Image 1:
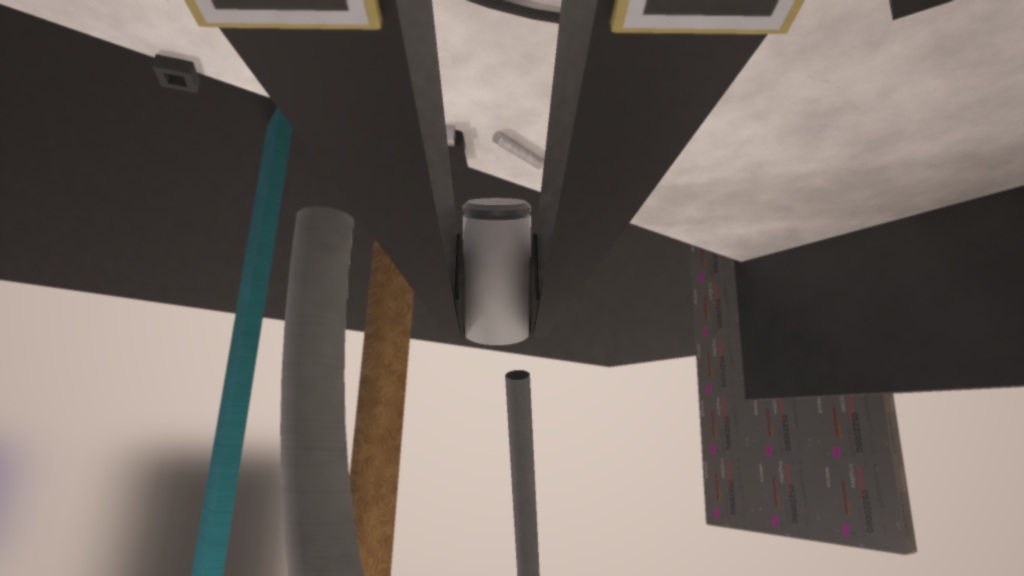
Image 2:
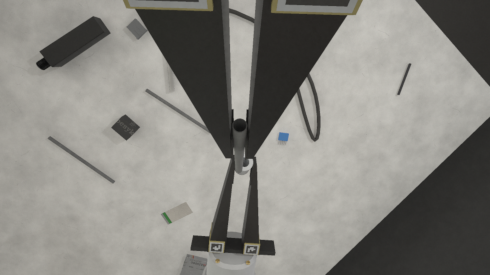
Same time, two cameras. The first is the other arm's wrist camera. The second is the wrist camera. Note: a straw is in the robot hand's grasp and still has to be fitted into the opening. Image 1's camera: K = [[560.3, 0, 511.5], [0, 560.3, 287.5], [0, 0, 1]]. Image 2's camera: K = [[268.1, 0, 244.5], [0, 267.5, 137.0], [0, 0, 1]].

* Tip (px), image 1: [517, 374]
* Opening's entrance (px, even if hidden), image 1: [496, 333]
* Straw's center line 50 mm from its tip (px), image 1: [526, 543]
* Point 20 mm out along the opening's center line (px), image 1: [497, 402]
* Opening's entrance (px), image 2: [244, 162]
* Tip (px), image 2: [238, 169]
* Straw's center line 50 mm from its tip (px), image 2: [239, 160]
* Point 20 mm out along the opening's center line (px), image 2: [246, 158]
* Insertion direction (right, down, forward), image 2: [-0.09, 0.25, 0.96]
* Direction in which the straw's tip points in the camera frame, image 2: [-0.02, 0.25, 0.97]
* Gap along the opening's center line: 7.8 mm
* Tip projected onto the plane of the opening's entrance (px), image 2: [238, 170]
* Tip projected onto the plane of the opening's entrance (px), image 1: [517, 345]
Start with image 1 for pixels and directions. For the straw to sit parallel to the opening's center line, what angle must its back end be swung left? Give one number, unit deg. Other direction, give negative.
+3
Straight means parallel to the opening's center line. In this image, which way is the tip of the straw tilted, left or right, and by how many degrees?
Left, 3 degrees
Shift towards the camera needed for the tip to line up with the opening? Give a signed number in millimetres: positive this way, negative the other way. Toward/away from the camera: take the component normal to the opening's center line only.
-8.7
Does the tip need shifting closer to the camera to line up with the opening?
No
